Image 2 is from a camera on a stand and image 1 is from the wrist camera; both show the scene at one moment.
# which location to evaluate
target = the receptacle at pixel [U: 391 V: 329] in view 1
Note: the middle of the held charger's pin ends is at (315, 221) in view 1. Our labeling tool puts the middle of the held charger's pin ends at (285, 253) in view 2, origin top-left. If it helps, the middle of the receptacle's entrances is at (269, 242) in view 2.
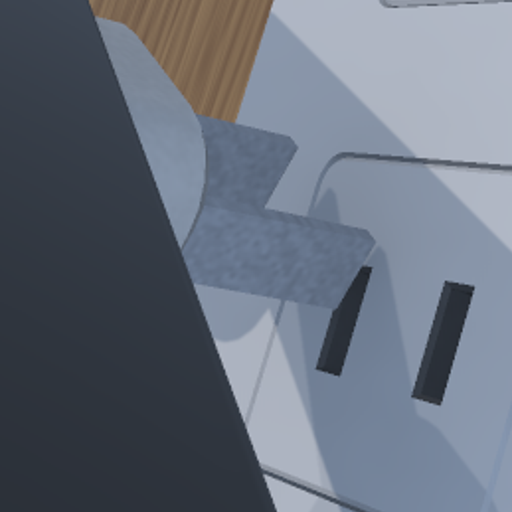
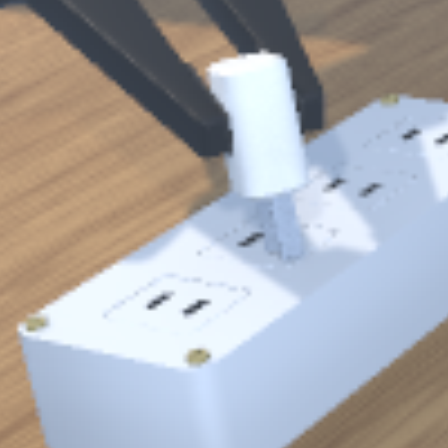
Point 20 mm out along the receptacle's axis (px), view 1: (152, 245)
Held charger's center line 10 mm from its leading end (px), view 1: (212, 199)
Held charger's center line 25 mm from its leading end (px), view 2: (267, 166)
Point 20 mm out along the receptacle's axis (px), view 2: (256, 178)
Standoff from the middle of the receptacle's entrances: 0.15 cm
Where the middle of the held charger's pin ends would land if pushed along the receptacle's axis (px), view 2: (286, 258)
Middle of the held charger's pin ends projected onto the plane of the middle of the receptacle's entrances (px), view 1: (332, 227)

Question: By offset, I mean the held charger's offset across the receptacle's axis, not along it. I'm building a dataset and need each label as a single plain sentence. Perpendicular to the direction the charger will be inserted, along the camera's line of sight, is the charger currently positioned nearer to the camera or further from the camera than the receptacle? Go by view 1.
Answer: It is positioned further from the camera.

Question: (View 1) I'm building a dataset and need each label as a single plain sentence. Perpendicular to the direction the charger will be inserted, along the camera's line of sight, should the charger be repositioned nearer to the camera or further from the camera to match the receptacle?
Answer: It should be repositioned nearer to the camera.

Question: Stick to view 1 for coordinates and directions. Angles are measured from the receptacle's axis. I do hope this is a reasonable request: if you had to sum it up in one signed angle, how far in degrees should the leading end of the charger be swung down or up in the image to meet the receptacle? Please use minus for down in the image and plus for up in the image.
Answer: -6.9°

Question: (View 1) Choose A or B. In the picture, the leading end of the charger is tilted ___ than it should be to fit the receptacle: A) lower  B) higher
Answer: B

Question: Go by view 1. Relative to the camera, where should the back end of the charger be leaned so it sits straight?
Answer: Away from the camera

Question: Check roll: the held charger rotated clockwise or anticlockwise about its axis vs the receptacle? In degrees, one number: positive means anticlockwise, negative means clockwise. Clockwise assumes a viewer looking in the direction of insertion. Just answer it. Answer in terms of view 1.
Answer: -29.3

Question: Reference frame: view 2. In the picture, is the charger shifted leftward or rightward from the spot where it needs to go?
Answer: It's shifted rightward.
